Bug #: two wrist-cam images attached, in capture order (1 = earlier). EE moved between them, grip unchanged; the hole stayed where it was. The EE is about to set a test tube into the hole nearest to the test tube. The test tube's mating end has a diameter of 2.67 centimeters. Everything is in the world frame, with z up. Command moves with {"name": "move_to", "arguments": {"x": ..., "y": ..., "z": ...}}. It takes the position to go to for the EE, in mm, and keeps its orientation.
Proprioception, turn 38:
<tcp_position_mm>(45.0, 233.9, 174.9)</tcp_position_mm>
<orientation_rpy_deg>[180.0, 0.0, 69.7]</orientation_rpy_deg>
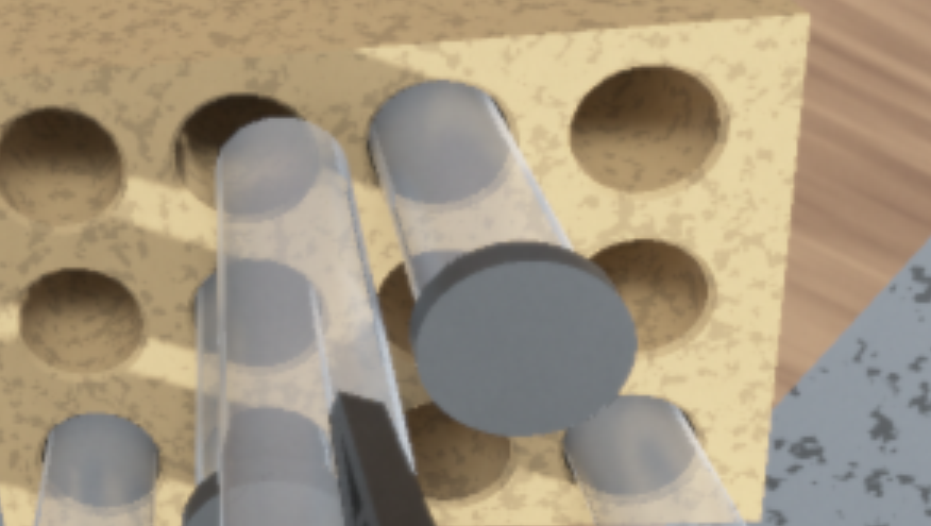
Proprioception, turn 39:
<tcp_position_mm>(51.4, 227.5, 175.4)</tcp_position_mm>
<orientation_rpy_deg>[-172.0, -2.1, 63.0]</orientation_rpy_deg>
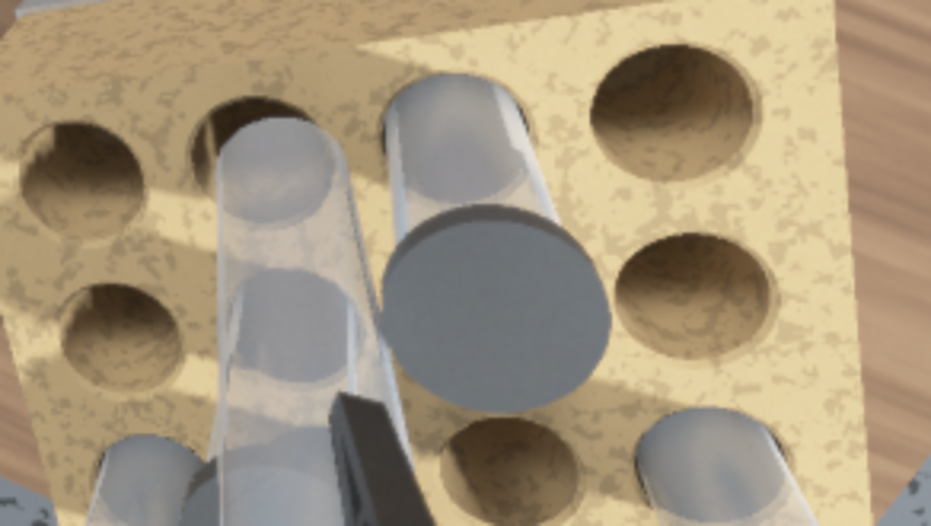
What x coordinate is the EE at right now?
51.4 mm
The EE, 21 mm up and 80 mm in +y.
{"name": "move_to", "arguments": {"x": 51.4, "y": 307.5, "z": 196.4}}
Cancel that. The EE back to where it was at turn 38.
{"name": "move_to", "arguments": {"x": 45.0, "y": 233.9, "z": 174.9}}
